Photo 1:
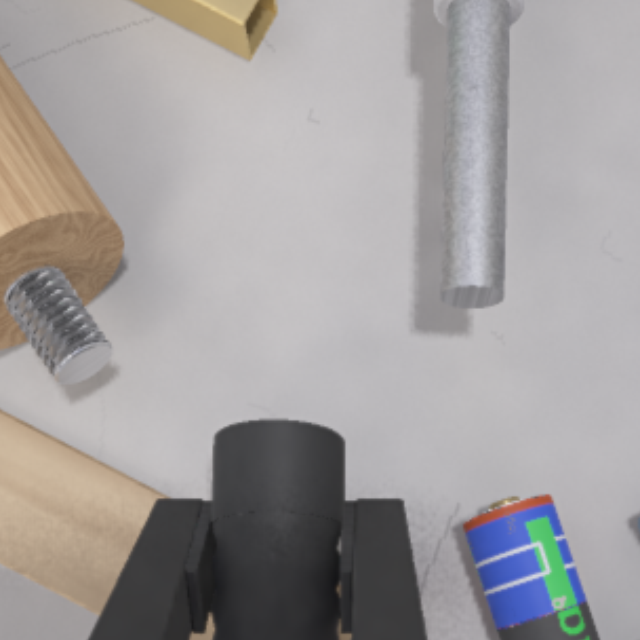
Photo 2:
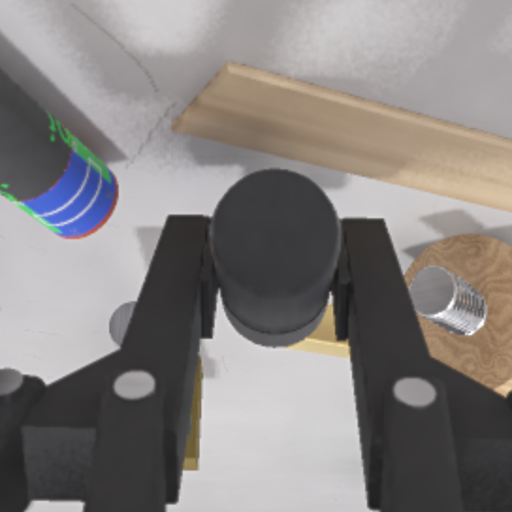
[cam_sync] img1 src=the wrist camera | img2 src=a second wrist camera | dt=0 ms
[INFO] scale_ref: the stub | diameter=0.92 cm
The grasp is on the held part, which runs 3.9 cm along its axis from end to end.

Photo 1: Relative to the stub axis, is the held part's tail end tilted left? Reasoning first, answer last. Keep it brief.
Leading end at (279, 439)
20 mm back along its center line: (277, 579)
If it were straight, that would be at (274, 581)
The difference has a component of 4.5 px right
At about 7.2 px/mm, that's 4.5 / 7.2 = 0.6 mm
Its tail end leans asin(0.6 / 20) = 2° that way, so its leading end points left
Answer: No
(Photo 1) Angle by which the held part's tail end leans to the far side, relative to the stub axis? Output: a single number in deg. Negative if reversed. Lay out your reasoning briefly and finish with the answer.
If it were straight, the held part would be seen about 78° from end-on
It's seen about 73° from end-on
Its tail end leans 78 - 73 = 5° to the near side, so its leading end points to the far side
Answer: -5
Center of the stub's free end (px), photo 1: (471, 297)
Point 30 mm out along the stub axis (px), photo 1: (467, 506)
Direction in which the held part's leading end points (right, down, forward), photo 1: [0.00, -0.98, 0.17]
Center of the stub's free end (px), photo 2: (132, 325)
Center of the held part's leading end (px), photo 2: (274, 292)
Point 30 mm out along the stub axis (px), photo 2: (114, 273)
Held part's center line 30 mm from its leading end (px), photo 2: (275, 245)
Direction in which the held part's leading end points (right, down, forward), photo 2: [0.03, 0.47, 0.88]
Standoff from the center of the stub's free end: 21.3 mm
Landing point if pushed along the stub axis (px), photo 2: (270, 326)
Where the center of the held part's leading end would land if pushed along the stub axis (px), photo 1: (285, 292)
